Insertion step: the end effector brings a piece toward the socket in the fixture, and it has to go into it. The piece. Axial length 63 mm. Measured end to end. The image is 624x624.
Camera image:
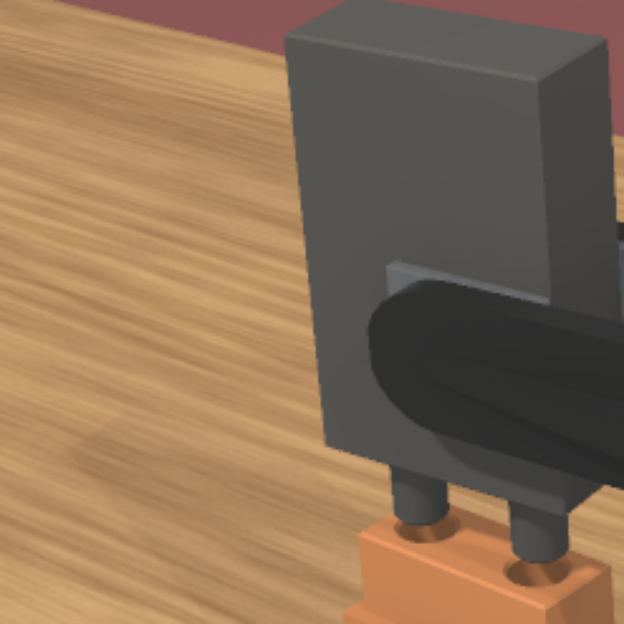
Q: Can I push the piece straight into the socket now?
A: No. Turn the piece 6 degrees clockwise, as seen from its top. Then guide it straight in.
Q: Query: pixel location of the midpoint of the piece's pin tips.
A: [480, 532]
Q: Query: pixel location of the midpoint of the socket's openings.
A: [481, 547]
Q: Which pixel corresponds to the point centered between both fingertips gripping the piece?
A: [433, 303]
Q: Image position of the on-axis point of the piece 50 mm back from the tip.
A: [450, 145]
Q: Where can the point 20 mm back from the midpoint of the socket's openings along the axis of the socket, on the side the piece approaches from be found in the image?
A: [470, 398]
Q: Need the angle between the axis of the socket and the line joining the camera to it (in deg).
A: 59 degrees
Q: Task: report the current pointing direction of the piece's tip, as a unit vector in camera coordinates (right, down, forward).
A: [0.13, 0.90, 0.41]
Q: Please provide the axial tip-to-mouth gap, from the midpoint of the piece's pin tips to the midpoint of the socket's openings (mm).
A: 2.1 mm
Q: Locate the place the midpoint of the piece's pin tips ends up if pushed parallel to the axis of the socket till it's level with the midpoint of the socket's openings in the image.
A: [481, 547]
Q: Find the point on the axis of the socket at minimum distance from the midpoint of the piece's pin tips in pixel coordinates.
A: [480, 532]
